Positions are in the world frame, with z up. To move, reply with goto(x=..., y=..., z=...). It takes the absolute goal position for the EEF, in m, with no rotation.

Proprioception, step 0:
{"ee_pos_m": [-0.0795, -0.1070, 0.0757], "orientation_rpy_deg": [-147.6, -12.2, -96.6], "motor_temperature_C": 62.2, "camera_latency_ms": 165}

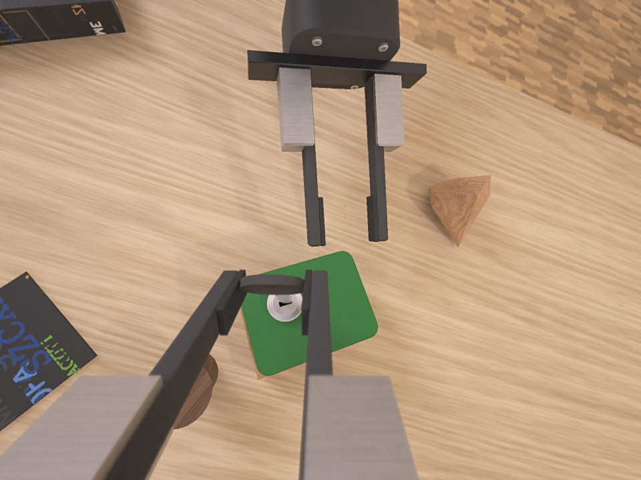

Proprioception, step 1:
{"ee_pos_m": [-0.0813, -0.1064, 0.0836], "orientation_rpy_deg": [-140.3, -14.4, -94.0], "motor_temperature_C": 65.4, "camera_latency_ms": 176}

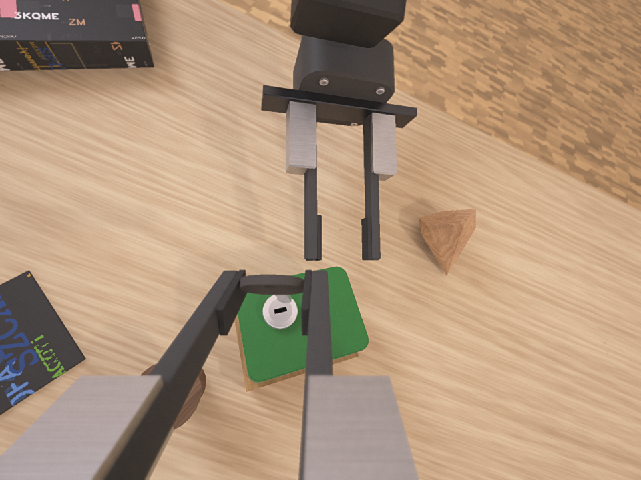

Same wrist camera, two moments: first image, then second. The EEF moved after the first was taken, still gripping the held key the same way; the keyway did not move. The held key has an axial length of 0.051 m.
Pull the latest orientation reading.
[-140.3, -14.4, -94.0]
